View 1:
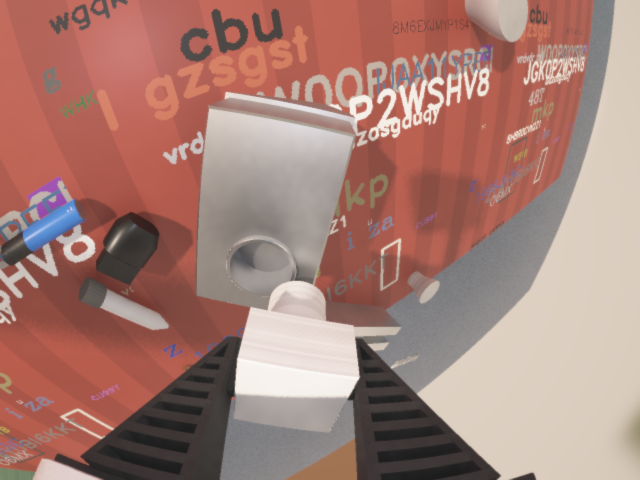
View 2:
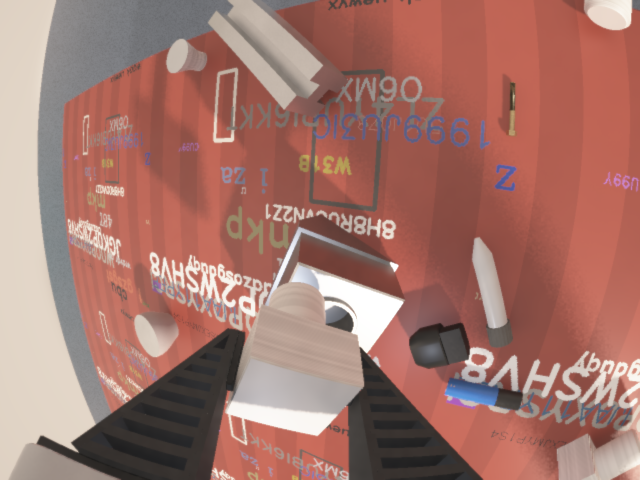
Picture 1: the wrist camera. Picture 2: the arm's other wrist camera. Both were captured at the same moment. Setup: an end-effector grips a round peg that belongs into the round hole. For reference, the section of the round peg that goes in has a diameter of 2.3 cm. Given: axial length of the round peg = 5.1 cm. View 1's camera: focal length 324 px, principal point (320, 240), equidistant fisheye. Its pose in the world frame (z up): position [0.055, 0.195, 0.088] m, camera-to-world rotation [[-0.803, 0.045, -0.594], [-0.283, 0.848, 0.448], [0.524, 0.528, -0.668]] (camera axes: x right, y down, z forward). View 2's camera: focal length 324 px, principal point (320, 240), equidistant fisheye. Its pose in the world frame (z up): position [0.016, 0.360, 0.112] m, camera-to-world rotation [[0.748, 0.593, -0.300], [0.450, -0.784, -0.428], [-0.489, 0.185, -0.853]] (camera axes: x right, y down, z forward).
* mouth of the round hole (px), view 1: (260, 269)
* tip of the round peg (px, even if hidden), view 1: (297, 300)
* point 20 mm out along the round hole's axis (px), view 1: (252, 302)
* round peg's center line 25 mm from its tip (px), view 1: (294, 343)
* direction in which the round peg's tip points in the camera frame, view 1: [0.00, -0.47, 0.88]
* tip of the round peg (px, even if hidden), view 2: (297, 301)
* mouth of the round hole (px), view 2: (325, 325)
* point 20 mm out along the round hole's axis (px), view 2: (326, 358)
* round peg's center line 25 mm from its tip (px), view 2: (293, 344)
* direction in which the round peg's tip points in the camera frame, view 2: [0.00, -0.47, 0.88]
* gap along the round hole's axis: 2.6 mm
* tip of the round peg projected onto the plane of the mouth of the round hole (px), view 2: (297, 297)
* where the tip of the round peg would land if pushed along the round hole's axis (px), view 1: (298, 296)
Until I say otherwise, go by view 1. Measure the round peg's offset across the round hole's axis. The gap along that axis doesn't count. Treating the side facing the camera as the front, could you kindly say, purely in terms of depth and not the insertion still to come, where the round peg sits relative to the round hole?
Behind it
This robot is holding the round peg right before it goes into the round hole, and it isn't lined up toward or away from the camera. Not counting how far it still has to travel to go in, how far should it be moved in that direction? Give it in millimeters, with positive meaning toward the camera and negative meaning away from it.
+10.5 mm
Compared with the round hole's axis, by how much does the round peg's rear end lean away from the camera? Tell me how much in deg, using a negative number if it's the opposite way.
-1.8
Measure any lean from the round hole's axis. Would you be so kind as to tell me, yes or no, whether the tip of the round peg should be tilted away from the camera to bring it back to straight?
No
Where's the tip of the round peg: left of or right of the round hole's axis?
right
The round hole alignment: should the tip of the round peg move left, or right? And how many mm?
17.2 mm left
